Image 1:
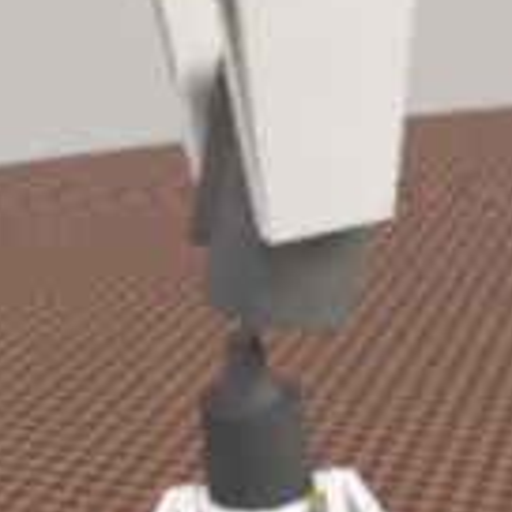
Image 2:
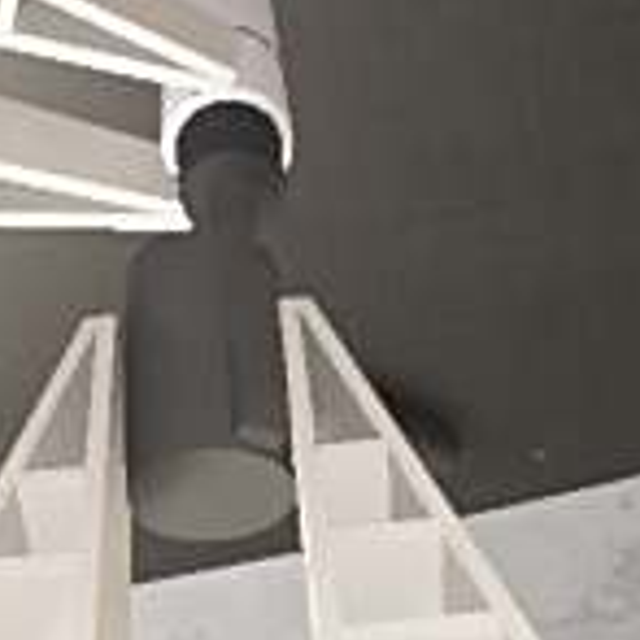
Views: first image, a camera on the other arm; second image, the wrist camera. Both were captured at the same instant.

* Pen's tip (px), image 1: (241, 333)
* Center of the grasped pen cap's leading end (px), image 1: (274, 308)
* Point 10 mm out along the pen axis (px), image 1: (231, 255)
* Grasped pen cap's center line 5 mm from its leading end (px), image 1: (282, 267)
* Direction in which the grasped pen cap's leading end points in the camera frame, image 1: [-0.18, 0.93, 0.32]
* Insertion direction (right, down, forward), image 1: [0.11, 0.91, 0.41]
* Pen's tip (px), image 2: (235, 232)
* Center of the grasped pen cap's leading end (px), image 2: (200, 276)
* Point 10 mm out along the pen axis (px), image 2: (238, 279)
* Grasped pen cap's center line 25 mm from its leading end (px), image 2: (209, 457)
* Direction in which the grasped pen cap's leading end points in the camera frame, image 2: [-0.05, -0.73, 0.68]
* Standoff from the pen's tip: 3.8 mm
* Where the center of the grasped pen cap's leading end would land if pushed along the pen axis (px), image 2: (200, 258)
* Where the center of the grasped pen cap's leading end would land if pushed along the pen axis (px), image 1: (278, 339)
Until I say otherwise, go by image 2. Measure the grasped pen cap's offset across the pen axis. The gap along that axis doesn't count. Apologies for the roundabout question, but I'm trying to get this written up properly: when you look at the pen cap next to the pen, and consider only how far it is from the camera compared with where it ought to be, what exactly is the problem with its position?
It's too far from the camera
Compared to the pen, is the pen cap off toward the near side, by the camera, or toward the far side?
Toward the far side, 3.2 mm.
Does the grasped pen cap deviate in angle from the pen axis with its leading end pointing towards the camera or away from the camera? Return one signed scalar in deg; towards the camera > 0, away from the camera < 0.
17.3
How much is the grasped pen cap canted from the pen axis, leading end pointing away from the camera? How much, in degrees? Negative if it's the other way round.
-17.3
